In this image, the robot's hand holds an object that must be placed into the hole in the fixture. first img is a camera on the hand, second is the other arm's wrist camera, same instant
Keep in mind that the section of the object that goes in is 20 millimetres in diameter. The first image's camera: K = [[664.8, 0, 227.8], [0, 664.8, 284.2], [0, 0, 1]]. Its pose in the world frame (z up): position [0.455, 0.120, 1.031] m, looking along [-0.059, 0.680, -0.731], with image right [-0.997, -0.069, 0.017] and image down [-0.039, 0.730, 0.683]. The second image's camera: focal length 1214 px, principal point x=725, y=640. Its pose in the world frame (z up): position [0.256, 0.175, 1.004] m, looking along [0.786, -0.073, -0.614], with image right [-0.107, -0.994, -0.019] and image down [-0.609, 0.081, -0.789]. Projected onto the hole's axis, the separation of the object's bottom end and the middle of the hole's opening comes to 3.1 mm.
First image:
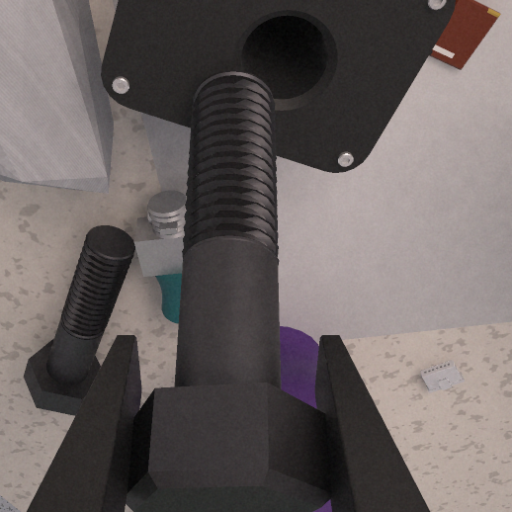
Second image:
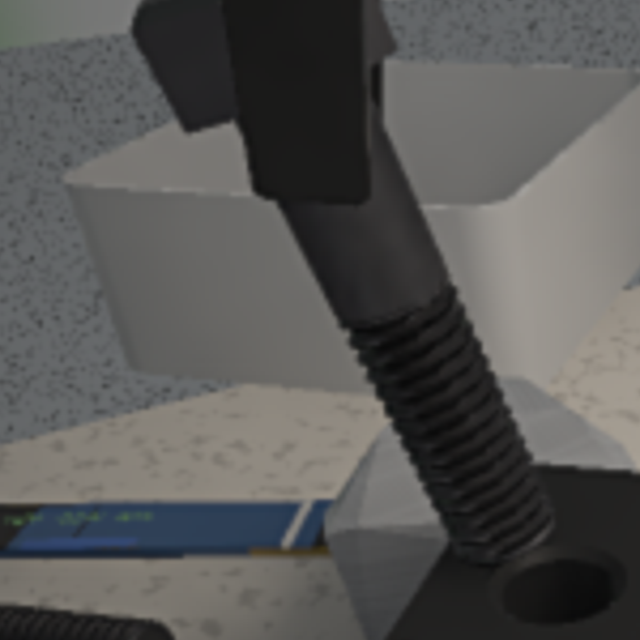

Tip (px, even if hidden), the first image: x=233, y=100
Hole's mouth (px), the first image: x=285, y=62
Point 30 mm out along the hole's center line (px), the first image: x=296, y=127
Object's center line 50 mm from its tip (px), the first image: x=230, y=275
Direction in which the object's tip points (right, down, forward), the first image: [0.02, -0.85, 0.53]
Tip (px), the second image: x=508, y=536
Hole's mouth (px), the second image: x=558, y=582
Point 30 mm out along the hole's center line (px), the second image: x=539, y=431
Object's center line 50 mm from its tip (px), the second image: x=386, y=281
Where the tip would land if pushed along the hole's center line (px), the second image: x=510, y=550
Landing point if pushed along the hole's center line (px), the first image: x=233, y=94

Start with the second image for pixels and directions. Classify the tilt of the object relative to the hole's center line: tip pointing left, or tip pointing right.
Right

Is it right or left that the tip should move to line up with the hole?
Right

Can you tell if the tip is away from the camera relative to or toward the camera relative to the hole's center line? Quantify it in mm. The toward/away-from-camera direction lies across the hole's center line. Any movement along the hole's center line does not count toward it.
Away, 12.4 mm

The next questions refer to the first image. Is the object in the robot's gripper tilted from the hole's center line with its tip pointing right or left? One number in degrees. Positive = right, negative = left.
3.9

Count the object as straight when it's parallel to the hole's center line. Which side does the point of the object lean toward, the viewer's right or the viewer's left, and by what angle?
The viewer's right, 3.9°
